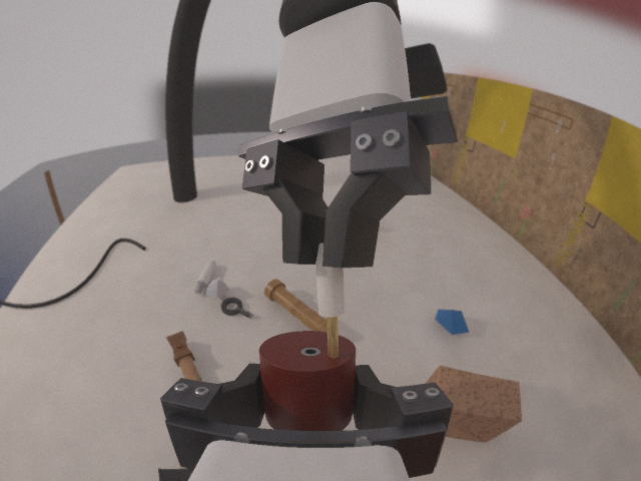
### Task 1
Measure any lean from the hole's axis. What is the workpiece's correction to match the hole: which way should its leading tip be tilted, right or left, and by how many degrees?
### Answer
Left, 3 degrees
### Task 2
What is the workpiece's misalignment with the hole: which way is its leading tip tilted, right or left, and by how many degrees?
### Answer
Right, 3 degrees
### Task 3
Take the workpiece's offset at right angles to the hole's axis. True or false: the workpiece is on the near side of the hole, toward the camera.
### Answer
True
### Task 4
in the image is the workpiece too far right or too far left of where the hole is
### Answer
too far right
